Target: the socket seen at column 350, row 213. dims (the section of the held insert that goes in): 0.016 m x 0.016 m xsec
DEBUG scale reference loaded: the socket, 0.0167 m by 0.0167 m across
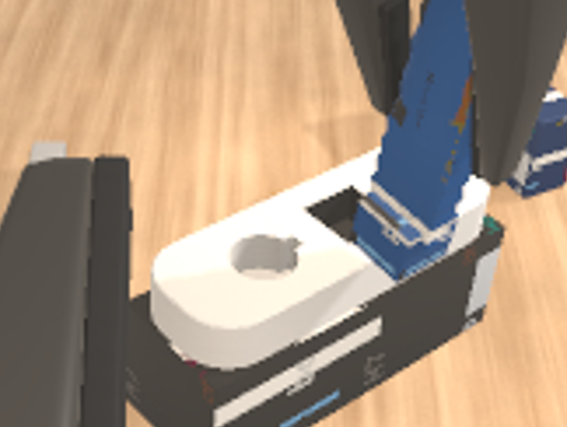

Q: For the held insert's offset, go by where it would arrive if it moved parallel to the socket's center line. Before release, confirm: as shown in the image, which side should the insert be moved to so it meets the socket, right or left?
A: Left
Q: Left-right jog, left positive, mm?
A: 12.2 mm
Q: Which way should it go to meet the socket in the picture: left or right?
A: Left
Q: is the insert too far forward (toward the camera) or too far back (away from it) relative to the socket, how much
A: too far forward, 19.2 mm
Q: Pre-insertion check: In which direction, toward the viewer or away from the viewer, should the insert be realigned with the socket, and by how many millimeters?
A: Away from the viewer, 19.2 mm
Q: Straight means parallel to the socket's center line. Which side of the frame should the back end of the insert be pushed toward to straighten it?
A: Left
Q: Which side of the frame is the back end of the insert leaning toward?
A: Right
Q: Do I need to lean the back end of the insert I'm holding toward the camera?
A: No.
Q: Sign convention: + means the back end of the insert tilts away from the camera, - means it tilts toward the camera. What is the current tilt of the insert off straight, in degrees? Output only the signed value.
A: -5
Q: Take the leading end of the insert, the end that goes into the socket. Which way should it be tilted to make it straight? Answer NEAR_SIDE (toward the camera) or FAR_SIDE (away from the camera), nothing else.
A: NEAR_SIDE
